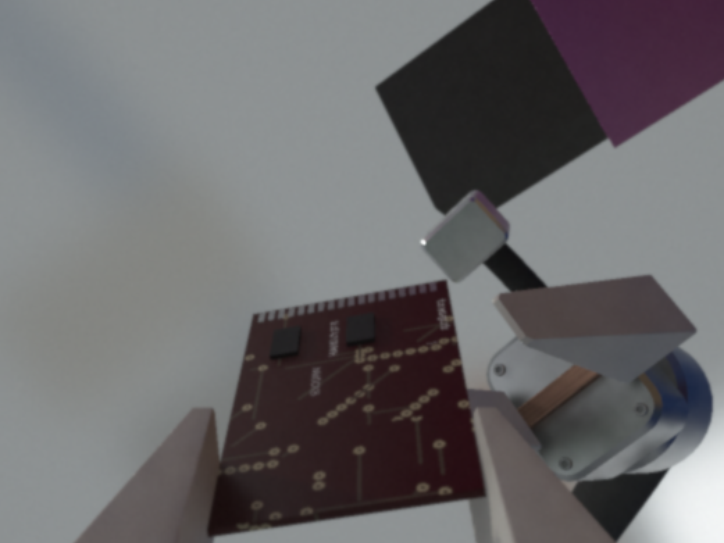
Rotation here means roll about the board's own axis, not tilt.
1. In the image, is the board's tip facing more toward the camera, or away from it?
away
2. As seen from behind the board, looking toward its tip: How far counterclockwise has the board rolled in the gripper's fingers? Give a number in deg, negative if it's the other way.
12
